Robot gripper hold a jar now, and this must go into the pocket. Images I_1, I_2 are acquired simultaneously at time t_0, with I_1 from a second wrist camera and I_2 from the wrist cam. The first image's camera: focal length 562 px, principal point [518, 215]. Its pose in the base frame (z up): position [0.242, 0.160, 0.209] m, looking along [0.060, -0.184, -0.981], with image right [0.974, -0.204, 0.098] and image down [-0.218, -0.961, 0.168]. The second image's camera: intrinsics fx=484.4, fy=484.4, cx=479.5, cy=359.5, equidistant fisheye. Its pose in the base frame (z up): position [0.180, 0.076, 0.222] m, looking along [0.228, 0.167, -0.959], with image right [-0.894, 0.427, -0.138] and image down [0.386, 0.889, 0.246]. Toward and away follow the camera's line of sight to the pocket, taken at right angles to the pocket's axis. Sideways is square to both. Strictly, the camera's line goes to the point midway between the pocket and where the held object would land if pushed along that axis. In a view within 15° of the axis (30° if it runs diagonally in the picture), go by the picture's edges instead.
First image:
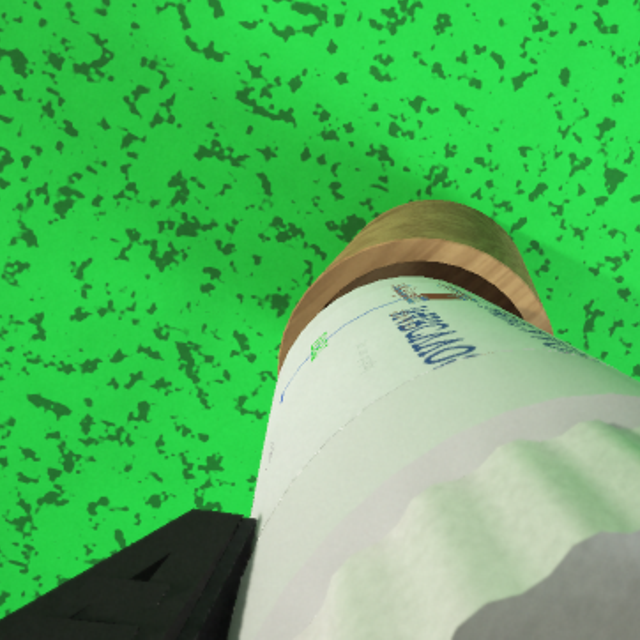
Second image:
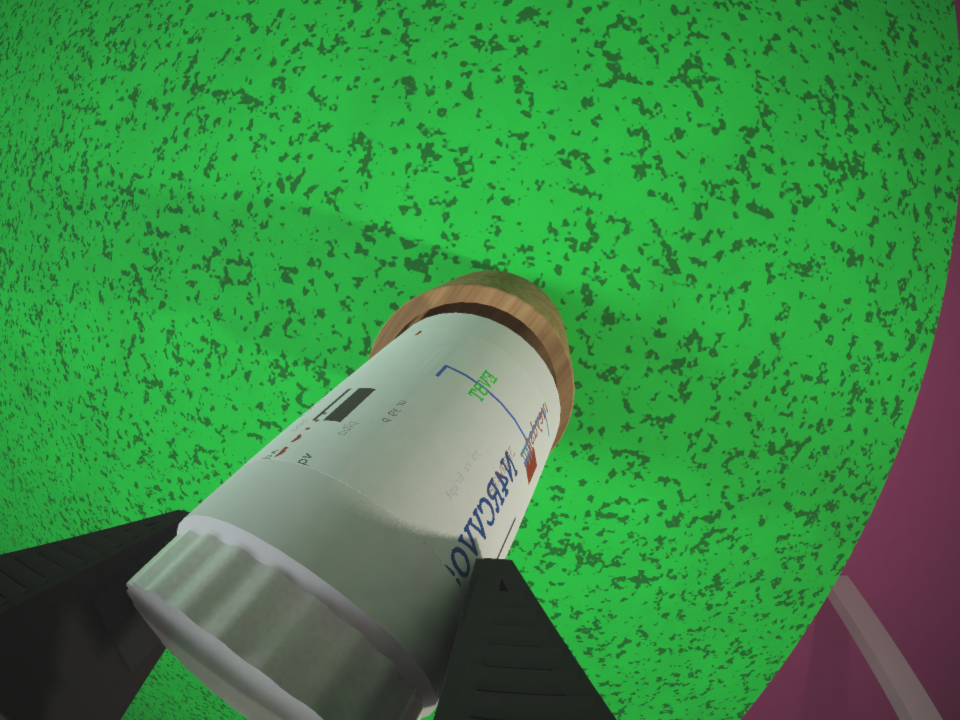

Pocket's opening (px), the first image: [421, 374]
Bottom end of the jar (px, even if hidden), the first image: [404, 396]
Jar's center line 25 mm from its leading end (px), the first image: [427, 442]
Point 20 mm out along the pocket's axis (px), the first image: [413, 419]
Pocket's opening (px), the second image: [466, 391]
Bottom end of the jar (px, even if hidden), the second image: [470, 397]
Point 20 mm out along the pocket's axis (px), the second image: [454, 415]
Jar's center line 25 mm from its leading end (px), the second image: [433, 448]
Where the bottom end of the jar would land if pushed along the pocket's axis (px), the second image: [475, 387]
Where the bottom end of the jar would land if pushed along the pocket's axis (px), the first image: [408, 377]

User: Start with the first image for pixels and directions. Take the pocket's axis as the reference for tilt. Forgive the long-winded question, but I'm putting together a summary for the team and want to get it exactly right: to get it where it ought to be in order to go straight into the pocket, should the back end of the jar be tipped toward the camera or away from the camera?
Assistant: Away

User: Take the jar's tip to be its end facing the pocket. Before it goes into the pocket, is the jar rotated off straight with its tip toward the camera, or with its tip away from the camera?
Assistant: It's rotated with its tip away from the camera.

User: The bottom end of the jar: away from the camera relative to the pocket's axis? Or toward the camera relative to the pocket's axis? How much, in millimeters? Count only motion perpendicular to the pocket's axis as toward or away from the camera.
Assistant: Away, 1.2 mm

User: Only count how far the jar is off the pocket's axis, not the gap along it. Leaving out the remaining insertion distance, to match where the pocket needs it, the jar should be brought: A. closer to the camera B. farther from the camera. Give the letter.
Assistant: A

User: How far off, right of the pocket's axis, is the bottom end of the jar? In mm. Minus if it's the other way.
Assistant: -2.7

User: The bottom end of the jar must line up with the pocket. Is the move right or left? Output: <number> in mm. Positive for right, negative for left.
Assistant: 2.7

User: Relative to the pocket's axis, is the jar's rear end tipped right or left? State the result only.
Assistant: Right

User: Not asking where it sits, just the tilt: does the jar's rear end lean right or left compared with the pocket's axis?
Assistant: Right

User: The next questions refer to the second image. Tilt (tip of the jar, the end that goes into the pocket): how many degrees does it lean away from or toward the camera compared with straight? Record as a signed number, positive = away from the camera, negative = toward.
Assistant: -16°

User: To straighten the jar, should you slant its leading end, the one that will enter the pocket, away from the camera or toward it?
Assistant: away

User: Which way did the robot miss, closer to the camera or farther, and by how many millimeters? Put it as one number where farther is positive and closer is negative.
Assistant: -2.3 mm
